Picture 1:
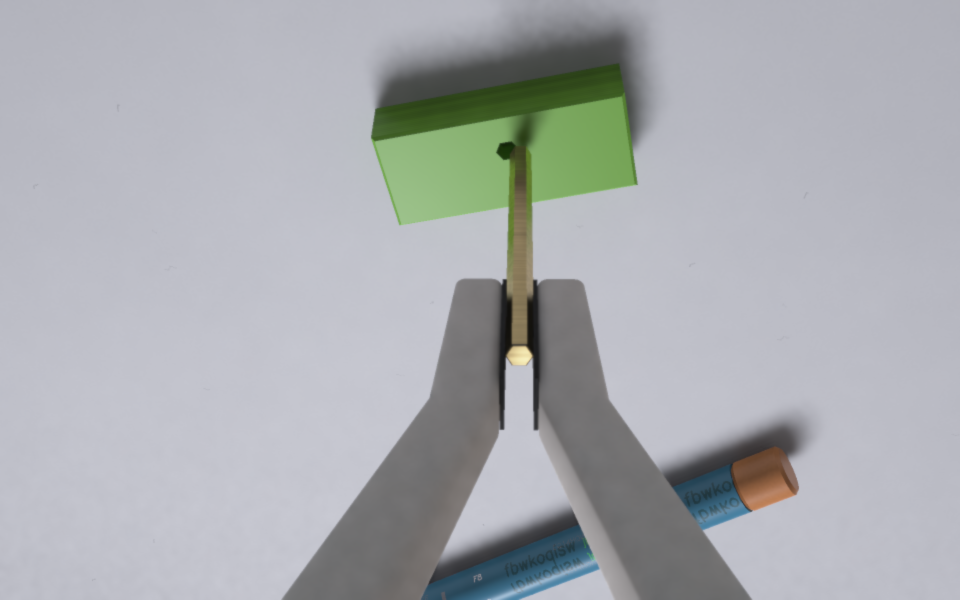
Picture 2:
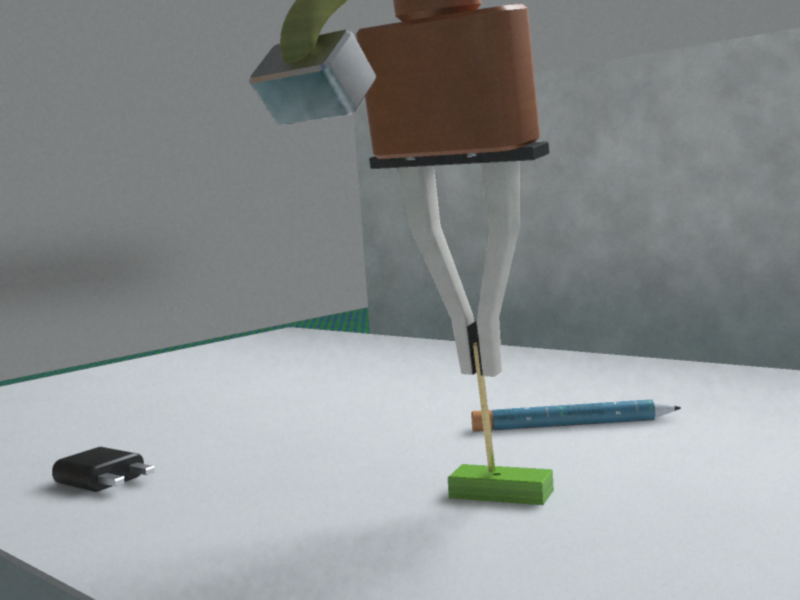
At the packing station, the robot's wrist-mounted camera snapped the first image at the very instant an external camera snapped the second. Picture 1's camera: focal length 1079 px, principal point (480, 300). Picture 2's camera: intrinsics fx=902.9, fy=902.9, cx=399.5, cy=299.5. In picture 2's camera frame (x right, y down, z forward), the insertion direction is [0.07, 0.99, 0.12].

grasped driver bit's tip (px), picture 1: (520, 154)
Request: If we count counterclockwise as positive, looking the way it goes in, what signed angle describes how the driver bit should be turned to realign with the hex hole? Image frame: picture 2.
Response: 11.1°
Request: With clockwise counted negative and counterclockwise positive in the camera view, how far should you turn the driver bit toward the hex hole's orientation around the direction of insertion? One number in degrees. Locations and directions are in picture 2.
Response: +11.1°
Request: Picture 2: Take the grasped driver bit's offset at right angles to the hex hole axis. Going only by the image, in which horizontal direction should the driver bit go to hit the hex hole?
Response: Rightward
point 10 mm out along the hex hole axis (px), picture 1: (508, 178)
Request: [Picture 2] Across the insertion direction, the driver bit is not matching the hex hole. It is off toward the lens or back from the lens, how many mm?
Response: Back from the lens, 1 mm.
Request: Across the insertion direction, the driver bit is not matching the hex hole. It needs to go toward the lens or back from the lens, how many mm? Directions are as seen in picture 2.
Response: Toward the lens, 1 mm.
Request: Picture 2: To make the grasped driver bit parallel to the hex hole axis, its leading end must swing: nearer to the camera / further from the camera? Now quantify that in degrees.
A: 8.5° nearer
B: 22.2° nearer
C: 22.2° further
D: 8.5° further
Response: A
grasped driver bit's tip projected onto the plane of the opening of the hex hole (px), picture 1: (520, 149)
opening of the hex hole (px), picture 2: (496, 474)
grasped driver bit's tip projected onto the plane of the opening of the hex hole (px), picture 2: (492, 473)
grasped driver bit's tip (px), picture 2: (492, 470)
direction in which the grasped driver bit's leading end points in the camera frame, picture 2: [0.14, 0.96, 0.26]
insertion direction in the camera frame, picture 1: [0.01, -0.65, 0.76]
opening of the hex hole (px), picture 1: (507, 150)
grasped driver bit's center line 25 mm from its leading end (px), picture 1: (520, 210)
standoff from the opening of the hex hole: 2 mm
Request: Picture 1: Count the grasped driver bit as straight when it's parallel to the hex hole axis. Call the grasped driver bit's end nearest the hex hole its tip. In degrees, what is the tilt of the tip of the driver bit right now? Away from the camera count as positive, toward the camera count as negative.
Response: +8.9°
